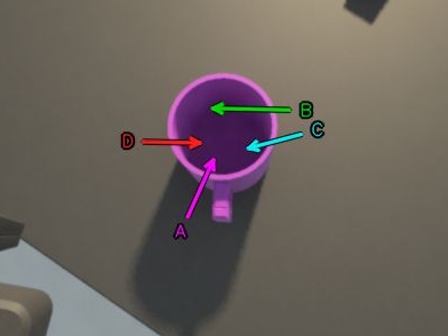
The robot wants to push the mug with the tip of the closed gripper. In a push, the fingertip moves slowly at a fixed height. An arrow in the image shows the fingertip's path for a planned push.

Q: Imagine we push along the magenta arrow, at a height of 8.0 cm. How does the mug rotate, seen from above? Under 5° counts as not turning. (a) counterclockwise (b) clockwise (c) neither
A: c
